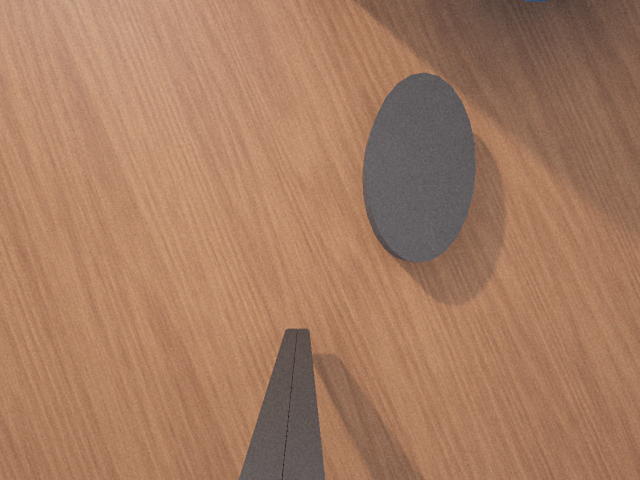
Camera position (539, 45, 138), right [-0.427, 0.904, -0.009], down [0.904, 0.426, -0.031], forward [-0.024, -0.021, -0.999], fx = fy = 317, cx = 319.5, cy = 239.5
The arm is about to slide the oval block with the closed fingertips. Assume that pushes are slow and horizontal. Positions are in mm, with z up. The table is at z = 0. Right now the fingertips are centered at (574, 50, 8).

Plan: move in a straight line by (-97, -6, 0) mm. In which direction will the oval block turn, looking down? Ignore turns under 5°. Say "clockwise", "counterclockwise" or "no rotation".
clockwise
